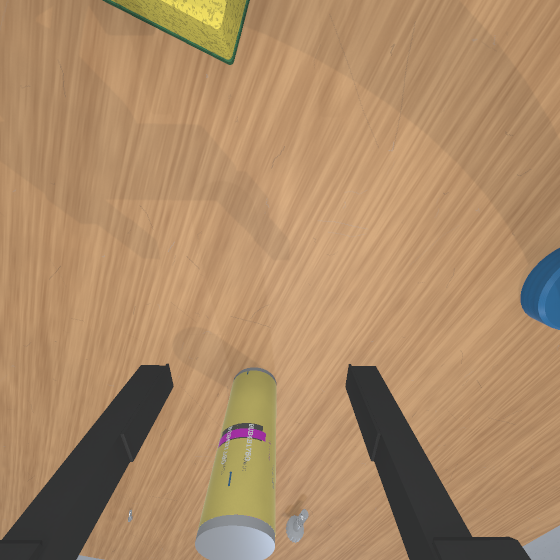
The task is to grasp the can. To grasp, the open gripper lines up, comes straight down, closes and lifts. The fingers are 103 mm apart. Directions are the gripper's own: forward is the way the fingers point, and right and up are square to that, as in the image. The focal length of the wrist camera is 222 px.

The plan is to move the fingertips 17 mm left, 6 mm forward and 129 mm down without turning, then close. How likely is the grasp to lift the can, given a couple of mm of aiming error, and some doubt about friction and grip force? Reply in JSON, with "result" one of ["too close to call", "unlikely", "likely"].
{"result": "likely"}
